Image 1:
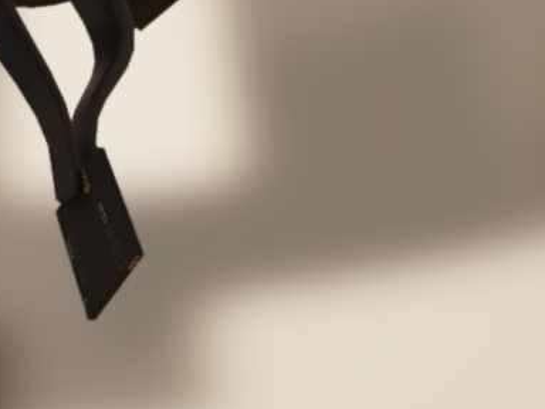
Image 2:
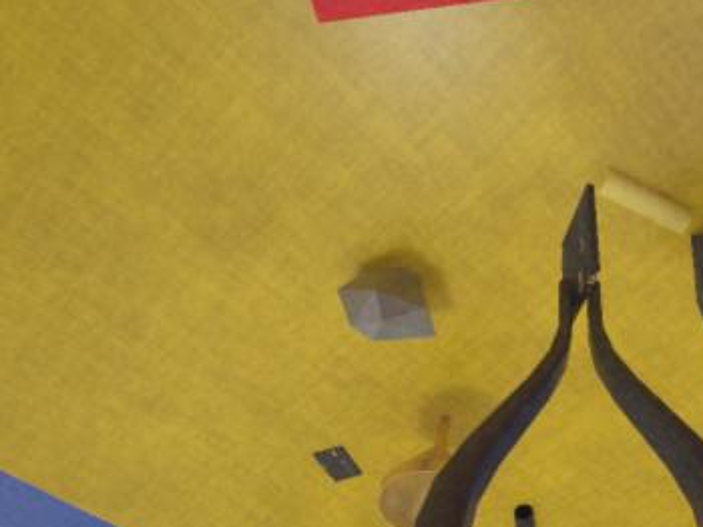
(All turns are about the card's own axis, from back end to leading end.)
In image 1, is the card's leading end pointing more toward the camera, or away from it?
toward
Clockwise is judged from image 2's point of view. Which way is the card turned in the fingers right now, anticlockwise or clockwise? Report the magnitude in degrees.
clockwise, 15.3°
